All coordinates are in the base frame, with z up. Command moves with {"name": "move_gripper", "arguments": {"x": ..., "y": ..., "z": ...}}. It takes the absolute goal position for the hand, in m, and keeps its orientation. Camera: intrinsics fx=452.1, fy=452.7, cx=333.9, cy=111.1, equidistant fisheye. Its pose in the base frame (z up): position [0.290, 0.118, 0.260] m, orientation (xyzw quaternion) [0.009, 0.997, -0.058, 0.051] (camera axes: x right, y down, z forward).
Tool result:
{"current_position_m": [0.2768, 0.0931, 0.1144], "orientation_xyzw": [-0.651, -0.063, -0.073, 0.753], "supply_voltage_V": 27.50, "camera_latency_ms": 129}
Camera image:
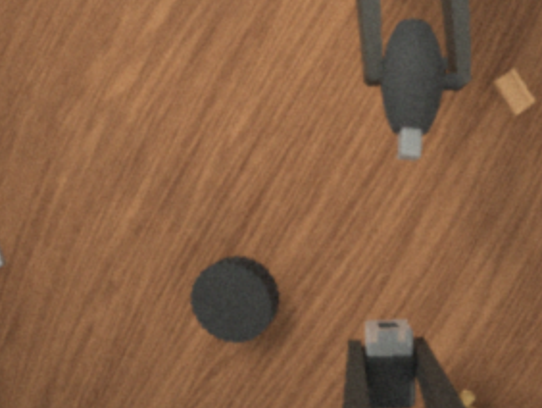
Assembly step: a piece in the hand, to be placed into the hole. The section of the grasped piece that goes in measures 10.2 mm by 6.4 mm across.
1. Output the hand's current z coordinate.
0.1144
